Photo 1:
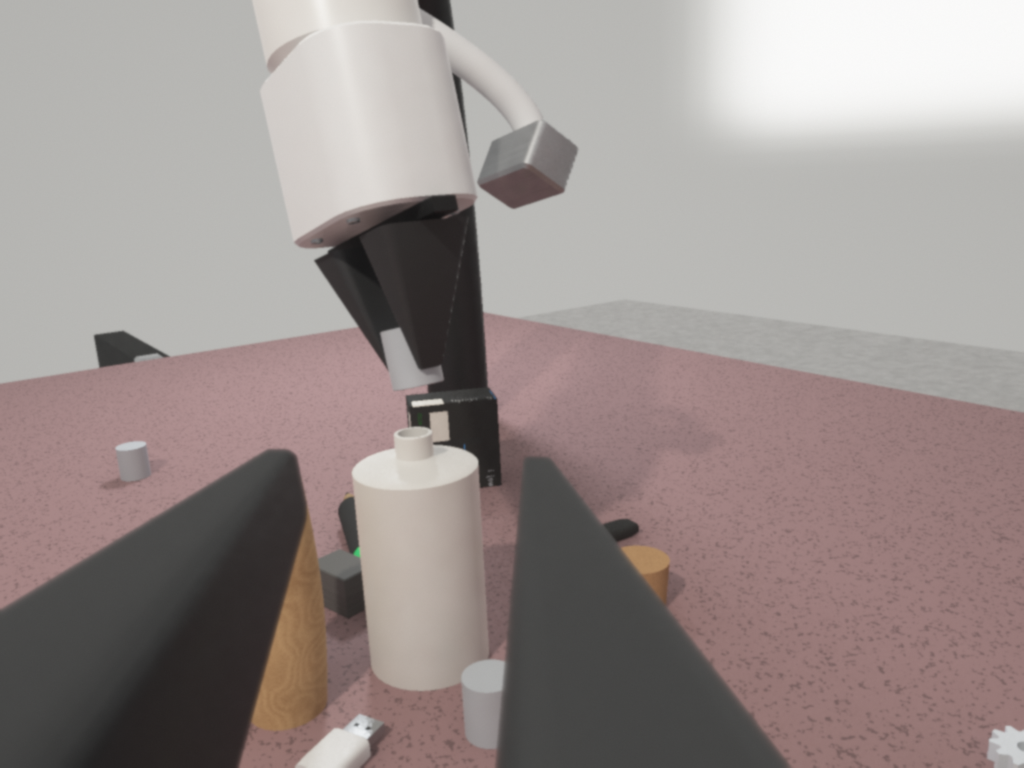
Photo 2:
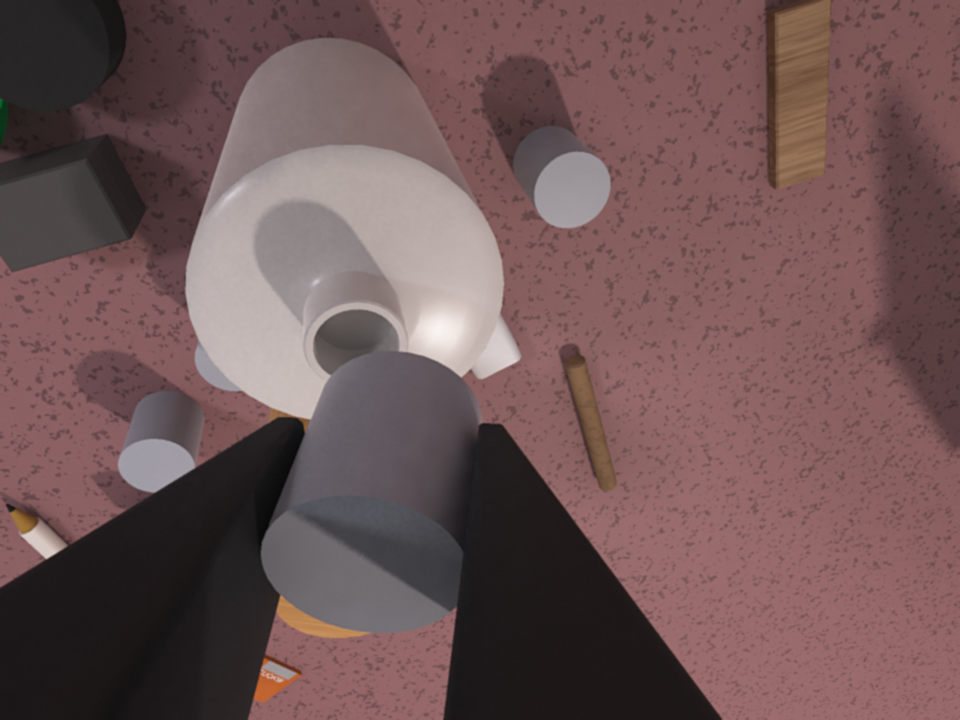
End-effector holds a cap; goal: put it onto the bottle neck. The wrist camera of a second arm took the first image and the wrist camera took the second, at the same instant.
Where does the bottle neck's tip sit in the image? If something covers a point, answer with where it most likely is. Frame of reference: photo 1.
(412, 432)
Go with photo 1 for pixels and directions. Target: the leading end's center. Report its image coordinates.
(418, 385)
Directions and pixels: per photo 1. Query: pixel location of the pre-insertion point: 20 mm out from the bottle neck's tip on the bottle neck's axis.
(409, 385)
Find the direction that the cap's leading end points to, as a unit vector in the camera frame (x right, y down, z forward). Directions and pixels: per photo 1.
[0.21, 0.98, 0.06]
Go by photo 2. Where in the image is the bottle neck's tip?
(356, 346)
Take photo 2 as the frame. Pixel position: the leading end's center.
(400, 417)
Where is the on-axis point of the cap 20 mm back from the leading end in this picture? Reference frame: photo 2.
(372, 540)
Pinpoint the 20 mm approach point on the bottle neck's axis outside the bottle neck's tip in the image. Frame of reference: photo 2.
(365, 430)
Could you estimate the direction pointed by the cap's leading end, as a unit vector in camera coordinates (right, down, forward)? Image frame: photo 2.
[0.06, -0.57, 0.82]
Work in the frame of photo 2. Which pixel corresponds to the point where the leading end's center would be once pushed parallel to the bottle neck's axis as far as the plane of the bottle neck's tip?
(386, 334)
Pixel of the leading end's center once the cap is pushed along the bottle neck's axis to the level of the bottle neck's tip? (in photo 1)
(422, 434)
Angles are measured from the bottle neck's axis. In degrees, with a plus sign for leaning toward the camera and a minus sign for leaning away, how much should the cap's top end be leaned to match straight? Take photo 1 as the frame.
+12°
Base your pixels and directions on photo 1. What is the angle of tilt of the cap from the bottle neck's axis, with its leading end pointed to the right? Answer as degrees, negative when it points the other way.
8
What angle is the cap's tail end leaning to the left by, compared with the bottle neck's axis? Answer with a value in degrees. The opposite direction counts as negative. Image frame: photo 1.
8
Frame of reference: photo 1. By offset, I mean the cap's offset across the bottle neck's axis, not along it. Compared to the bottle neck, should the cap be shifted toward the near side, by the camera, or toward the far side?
Toward the far side, 3.2 mm.
